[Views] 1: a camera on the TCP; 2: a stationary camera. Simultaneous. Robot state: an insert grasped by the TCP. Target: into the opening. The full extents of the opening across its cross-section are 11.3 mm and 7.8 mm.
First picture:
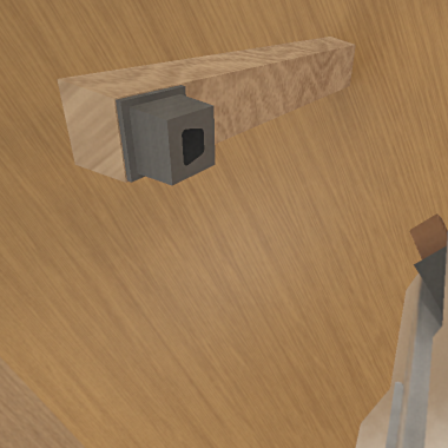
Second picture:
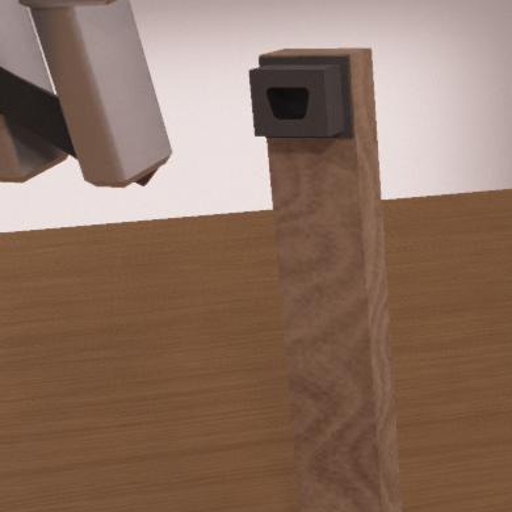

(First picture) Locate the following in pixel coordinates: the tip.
(427, 223)
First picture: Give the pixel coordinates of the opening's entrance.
(193, 144)
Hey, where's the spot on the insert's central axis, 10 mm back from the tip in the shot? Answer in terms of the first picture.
(441, 254)
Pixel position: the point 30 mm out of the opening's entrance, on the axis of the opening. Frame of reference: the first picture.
(290, 178)
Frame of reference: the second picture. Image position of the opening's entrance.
(288, 103)
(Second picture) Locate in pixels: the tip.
(145, 169)
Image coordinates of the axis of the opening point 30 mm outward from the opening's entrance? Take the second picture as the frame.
(236, 120)
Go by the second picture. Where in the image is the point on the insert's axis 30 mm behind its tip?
(17, 99)
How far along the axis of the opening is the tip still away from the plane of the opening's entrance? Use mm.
70.6 mm
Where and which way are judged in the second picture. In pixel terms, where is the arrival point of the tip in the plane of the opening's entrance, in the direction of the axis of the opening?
(283, 119)
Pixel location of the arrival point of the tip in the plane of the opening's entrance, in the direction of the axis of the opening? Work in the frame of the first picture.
(204, 145)
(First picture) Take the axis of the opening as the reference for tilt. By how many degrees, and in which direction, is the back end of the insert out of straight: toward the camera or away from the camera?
17°, toward the camera
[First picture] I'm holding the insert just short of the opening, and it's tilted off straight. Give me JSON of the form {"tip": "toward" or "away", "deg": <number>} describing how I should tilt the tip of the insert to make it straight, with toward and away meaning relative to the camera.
{"tip": "toward", "deg": 17}
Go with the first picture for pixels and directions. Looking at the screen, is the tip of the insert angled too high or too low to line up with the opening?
Too high
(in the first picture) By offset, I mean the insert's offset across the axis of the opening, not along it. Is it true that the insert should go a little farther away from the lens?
No
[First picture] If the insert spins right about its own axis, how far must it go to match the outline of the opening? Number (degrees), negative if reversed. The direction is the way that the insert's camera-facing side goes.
-21
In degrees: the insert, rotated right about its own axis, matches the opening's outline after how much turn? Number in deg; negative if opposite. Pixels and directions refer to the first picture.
-21
